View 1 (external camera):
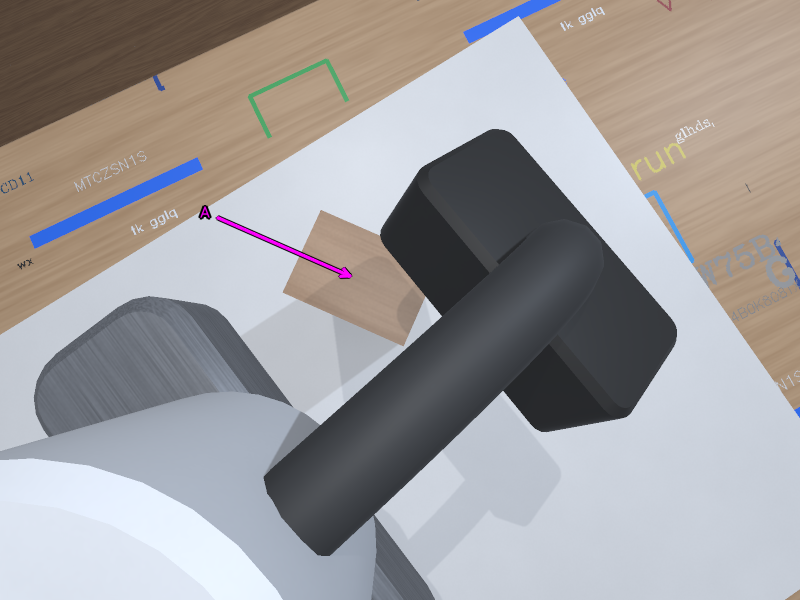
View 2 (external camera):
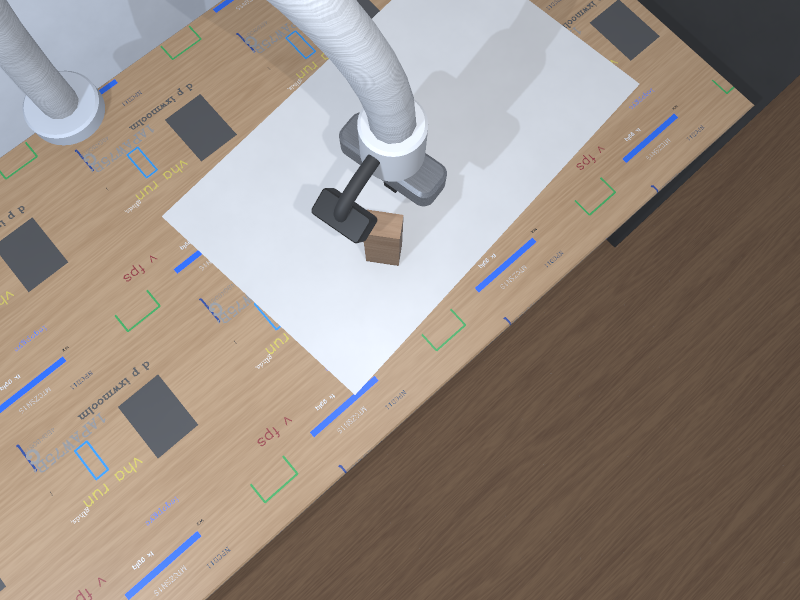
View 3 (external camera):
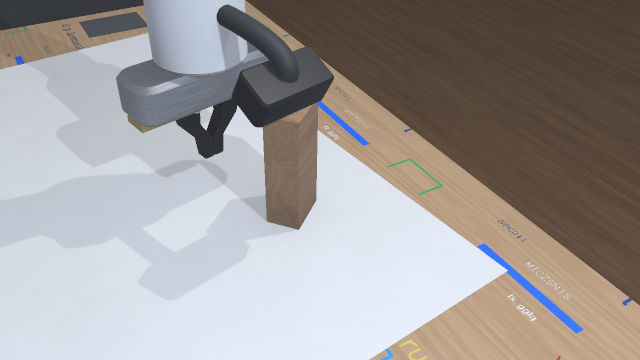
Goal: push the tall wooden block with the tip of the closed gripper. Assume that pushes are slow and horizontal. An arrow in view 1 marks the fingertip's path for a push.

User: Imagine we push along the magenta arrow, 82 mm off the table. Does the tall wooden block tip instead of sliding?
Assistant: Yes
